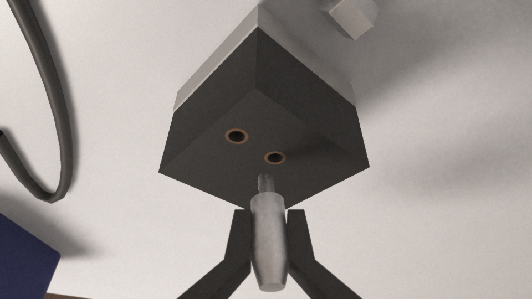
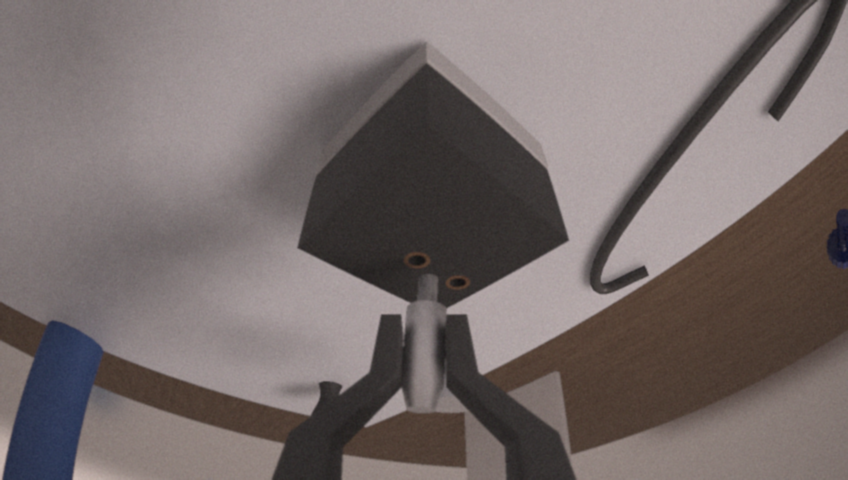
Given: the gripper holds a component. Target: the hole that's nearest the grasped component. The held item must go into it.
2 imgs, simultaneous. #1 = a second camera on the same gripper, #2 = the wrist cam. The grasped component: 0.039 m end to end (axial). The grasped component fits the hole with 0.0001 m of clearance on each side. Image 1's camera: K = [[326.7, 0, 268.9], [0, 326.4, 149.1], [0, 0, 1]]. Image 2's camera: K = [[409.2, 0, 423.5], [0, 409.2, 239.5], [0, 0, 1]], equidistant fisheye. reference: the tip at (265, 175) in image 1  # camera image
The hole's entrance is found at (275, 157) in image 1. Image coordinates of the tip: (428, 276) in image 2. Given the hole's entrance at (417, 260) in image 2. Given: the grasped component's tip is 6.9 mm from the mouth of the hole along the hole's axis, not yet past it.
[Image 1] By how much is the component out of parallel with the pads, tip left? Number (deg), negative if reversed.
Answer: 3
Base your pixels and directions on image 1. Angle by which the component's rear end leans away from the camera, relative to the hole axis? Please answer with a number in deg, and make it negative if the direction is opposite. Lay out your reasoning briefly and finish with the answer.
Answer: If it were straight, the component would be seen about 56° from end-on
It's seen about 53° from end-on
Its rear end leans 56 - 53 = 3° towards the camera, so its tip points away from the camera
Answer: -3
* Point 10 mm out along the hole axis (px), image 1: (275, 180)
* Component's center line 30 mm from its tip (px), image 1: (270, 255)
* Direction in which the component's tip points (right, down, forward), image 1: [-0.05, -0.75, 0.66]
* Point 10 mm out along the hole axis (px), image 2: (416, 287)
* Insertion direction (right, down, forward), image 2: [0.00, -0.77, 0.64]
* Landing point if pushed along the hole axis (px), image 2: (428, 257)
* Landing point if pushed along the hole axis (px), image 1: (265, 159)
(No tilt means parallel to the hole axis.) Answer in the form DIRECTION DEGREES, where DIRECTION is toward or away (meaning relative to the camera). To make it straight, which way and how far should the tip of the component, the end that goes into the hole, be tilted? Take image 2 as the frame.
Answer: away 3
